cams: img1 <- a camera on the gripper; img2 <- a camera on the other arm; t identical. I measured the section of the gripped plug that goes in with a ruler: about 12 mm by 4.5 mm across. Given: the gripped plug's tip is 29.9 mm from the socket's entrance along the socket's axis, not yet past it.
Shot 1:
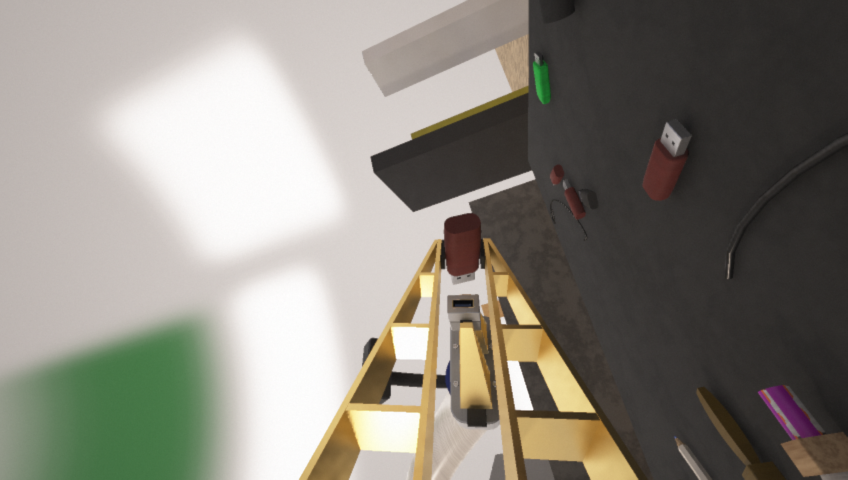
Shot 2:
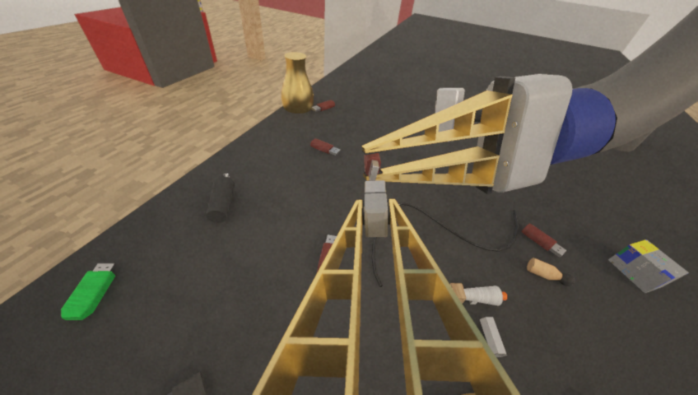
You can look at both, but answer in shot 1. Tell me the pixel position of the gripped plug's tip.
(462, 279)

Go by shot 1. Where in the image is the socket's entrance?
(462, 303)

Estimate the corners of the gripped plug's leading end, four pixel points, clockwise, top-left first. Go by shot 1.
(450, 278), (472, 273), (474, 280), (452, 285)

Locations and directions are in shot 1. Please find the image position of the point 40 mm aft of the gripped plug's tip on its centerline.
(462, 230)

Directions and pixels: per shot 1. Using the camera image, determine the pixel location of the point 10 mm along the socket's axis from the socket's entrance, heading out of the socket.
(461, 296)

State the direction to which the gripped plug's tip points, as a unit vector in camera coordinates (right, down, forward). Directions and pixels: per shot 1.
[0.10, 0.62, 0.78]

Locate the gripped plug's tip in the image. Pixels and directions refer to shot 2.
(374, 174)

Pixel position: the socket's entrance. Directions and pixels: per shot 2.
(375, 194)

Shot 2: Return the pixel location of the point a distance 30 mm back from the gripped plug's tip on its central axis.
(371, 159)

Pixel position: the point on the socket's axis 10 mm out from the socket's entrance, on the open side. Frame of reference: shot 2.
(374, 185)

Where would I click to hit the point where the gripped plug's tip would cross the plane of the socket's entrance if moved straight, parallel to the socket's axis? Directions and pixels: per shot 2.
(374, 196)

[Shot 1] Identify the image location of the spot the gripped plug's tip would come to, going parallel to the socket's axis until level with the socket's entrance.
(466, 303)

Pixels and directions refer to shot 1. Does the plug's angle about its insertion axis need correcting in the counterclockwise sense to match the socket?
No.

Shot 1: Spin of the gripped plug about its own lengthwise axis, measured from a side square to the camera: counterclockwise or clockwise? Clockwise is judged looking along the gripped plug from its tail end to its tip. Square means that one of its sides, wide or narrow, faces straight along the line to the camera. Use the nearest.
counterclockwise

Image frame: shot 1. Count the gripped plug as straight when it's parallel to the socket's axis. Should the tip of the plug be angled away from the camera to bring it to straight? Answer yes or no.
yes

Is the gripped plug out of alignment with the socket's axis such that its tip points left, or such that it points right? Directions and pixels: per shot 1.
left

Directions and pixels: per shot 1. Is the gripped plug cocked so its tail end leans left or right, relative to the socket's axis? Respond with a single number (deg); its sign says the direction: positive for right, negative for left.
4.3

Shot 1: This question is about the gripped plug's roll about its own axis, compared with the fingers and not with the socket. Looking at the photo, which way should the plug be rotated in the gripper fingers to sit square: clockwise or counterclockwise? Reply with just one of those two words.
clockwise
